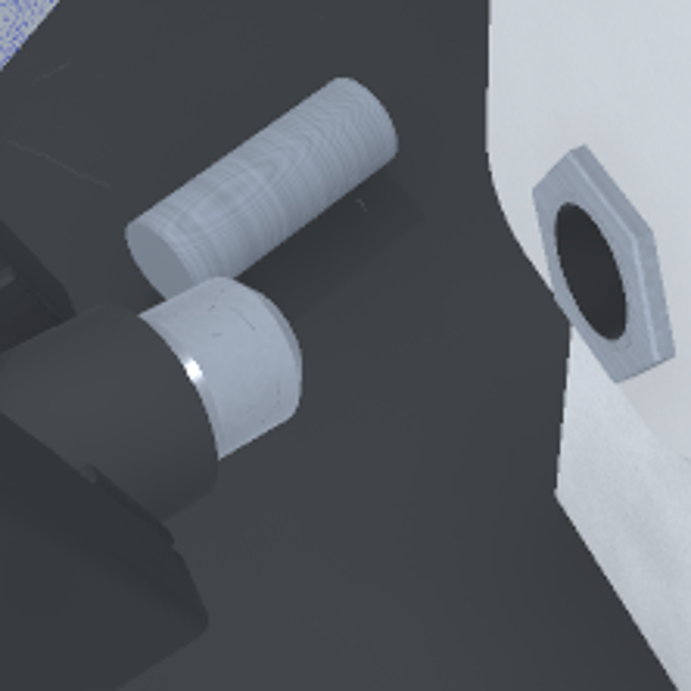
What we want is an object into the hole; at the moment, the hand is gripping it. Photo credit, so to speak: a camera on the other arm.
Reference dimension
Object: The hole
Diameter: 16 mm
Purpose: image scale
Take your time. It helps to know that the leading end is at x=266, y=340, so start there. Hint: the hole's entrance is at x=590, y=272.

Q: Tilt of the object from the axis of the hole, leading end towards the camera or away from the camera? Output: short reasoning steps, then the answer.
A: If it were straight, the object would be seen about 80° from end-on
It's seen about 61° from end-on
Its tail end leans 80 - 61 = 19° towards the camera, so its leading end points away from the camera
Answer: Away
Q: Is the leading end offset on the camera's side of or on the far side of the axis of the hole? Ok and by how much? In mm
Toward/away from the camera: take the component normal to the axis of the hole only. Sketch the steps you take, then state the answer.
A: Leading end at x=266, y=340, hole at x=590, y=272
Gap along the axis ≈ 37.2 mm
Pushed straight in, it lands at x=596, y=218
Its miss has a component of 24.9 px towards the camera
Scale that way ≈ 3.54 px/mm
Offset = 24.9 / 3.54 = 7.0 mm
Answer: Camera's side, 7.0 mm
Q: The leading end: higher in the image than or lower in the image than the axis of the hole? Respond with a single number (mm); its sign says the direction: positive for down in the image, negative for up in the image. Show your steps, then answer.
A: Leading end at x=266, y=340, hole at x=590, y=272
Gap along the axis ≈ 37.2 mm
Pushed straight in, it lands at x=596, y=218
Its miss has a component of 47.9 px up in the image
Scale that way ≈ 9.34 px/mm
Offset = 47.9 / 9.34 = 5.1 mm
Answer: -5.1
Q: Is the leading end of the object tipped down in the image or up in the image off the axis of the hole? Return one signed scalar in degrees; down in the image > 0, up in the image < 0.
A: -8
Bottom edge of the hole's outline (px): x=615, y=340
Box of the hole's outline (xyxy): [554, 202, 627, 340]
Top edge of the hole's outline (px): x=564, y=203
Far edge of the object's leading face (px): x=242, y=352
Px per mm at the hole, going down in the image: 9.2
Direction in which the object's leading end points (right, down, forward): [0.71, -0.41, 0.58]
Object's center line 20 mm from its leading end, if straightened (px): x=69, y=412
